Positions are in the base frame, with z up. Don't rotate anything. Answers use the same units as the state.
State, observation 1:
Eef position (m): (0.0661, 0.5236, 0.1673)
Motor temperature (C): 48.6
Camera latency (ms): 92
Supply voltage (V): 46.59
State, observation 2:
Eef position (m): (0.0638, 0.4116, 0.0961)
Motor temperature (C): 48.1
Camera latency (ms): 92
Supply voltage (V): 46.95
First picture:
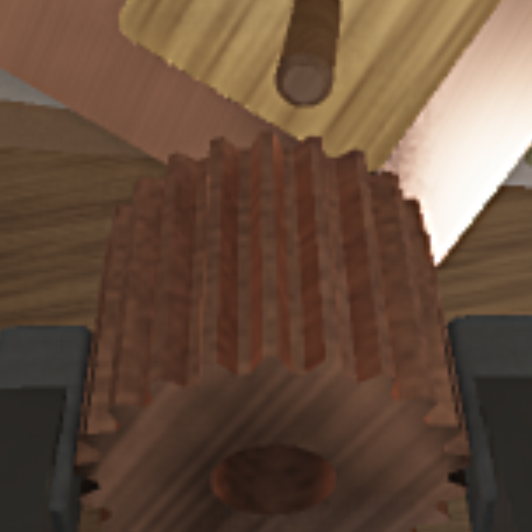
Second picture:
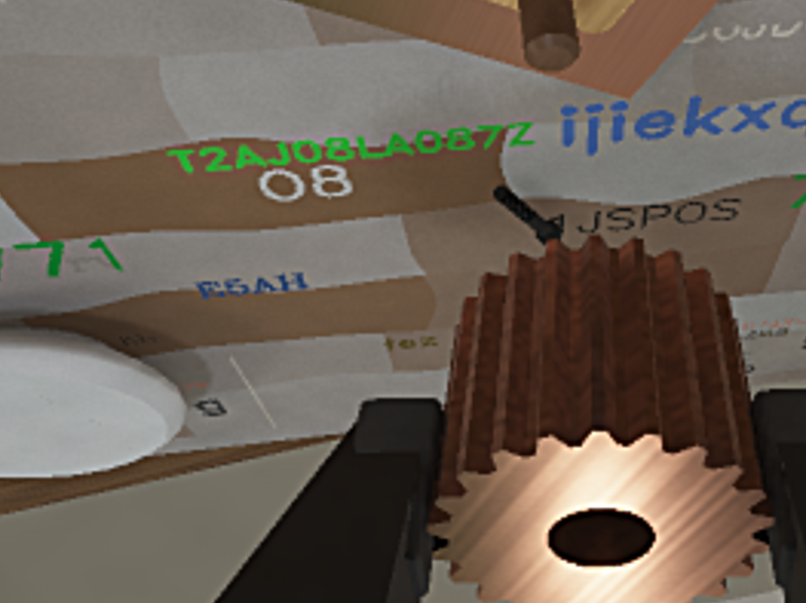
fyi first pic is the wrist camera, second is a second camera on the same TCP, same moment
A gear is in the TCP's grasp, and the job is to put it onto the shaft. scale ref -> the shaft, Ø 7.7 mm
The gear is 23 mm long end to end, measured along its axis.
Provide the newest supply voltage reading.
46.95 V

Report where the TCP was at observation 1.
(0.0661, 0.5236, 0.1673)

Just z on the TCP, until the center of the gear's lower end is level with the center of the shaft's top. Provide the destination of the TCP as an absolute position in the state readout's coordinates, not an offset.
(0.0638, 0.4116, 0.0551)
